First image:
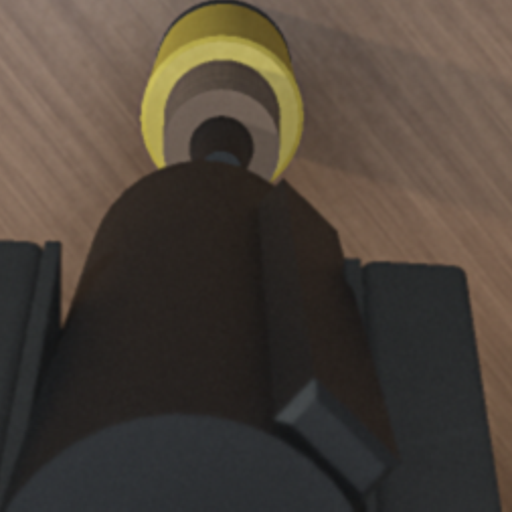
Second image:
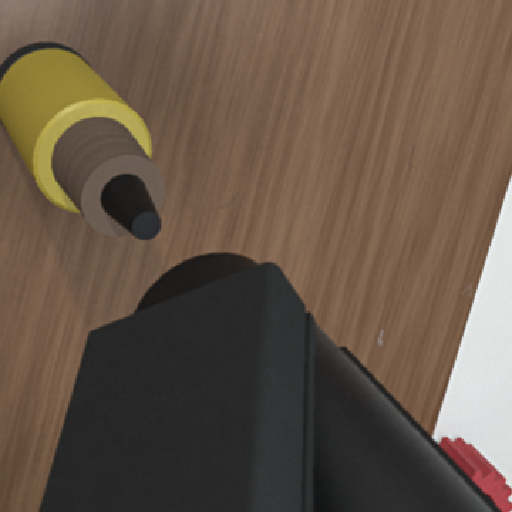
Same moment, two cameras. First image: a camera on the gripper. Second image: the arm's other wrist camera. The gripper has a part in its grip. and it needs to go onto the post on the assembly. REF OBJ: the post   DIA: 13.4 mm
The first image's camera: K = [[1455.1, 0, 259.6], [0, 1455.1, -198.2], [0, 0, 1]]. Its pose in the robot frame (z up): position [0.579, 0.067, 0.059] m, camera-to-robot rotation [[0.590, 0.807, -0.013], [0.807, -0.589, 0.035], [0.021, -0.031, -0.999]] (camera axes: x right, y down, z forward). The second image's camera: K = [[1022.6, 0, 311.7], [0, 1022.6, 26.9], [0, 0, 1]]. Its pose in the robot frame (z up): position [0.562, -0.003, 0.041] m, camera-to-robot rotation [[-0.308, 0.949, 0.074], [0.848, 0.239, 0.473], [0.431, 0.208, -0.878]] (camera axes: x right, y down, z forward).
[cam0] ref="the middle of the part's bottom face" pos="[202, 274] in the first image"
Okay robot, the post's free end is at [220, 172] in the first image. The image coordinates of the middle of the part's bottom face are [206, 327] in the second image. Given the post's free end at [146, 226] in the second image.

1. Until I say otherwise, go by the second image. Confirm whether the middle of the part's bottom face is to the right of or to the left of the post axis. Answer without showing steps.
Left
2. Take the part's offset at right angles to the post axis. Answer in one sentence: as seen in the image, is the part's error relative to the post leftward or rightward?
Its error is leftward.
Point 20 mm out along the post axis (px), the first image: [219, 227]
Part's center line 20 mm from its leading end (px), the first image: [195, 368]
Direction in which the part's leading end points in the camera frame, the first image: [-0.02, 0.03, 1.00]
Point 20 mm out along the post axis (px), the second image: [197, 292]
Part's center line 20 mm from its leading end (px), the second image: [282, 432]
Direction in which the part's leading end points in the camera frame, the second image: [-0.43, -0.21, 0.88]
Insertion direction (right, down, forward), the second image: [-0.43, -0.21, 0.88]
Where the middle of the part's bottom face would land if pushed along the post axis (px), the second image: [132, 227]
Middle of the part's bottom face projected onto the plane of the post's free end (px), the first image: [207, 187]
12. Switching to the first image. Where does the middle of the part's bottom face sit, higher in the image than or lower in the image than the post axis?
Lower
